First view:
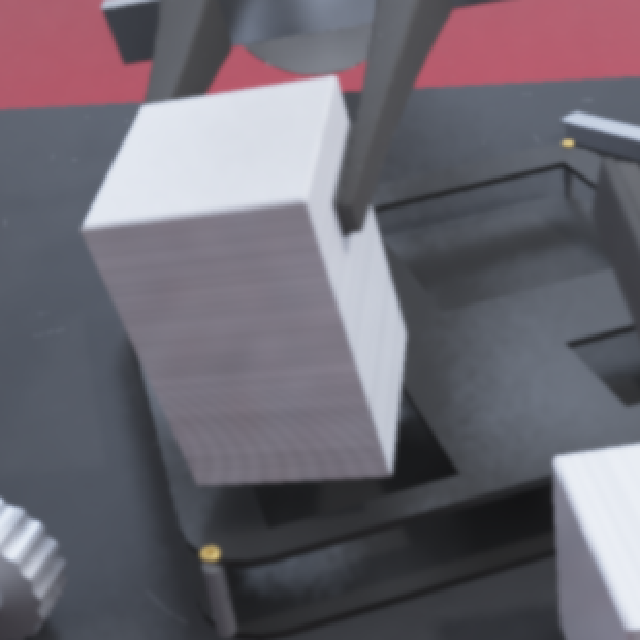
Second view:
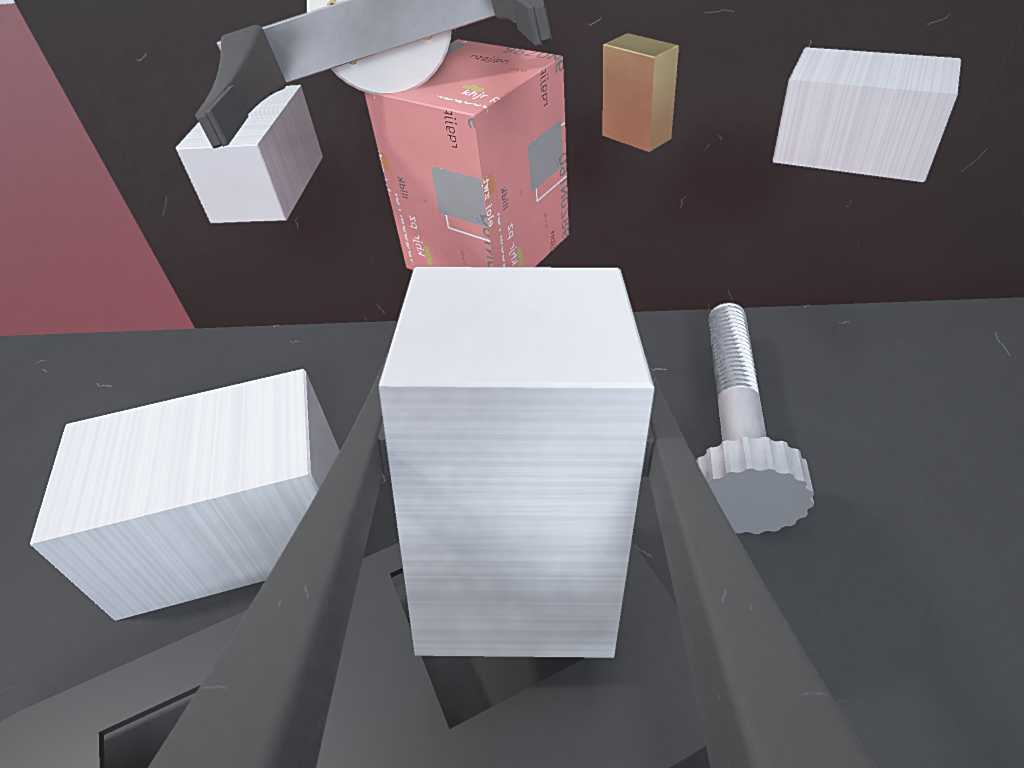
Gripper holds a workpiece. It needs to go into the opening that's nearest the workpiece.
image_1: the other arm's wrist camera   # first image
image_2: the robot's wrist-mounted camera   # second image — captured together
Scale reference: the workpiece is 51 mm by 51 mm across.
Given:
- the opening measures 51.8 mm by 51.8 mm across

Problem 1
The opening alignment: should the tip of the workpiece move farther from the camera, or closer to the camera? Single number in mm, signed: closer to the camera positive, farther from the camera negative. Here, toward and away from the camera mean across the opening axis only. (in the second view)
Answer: 0

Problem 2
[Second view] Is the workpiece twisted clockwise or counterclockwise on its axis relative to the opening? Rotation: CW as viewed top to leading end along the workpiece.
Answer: clockwise

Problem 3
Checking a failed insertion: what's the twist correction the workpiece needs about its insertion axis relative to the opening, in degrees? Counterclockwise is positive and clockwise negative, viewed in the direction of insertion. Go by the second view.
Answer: 25°

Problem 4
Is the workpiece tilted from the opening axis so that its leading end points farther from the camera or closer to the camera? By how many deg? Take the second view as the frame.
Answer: 9 deg closer

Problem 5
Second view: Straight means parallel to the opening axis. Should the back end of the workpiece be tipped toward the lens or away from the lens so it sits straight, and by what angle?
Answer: Toward the lens, 9°
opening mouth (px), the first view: (337, 443)
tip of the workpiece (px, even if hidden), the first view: (307, 408)
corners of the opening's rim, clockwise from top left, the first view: (227, 416), (394, 372), (460, 474), (268, 529)
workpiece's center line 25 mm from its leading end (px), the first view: (283, 341)
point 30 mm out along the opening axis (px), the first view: (323, 351)
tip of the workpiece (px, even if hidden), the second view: (514, 578)
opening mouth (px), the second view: (497, 605)
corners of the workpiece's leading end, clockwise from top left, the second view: (437, 514), (593, 516), (610, 656), (418, 654)
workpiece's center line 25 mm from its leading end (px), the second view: (515, 516)
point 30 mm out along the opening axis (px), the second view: (485, 553)
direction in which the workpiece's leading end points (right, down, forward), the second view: [0.00, 0.82, 0.57]
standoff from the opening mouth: 13 mm
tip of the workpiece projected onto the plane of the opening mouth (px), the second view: (518, 599)
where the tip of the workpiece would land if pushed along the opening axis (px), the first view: (313, 447)

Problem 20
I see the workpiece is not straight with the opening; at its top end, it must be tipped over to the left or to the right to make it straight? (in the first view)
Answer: It must be tipped to the right.

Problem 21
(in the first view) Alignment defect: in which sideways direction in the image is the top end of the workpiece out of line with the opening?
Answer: Left
